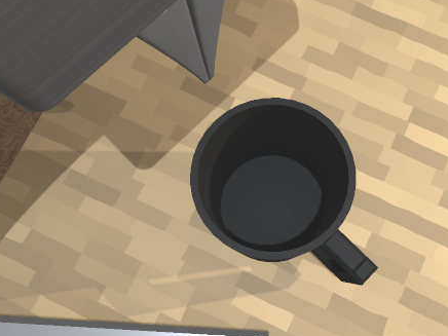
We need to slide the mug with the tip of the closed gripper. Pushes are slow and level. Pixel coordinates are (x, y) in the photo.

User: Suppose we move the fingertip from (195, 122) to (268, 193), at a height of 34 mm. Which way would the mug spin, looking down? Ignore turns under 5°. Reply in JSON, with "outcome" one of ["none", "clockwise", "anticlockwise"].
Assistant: {"outcome": "none"}
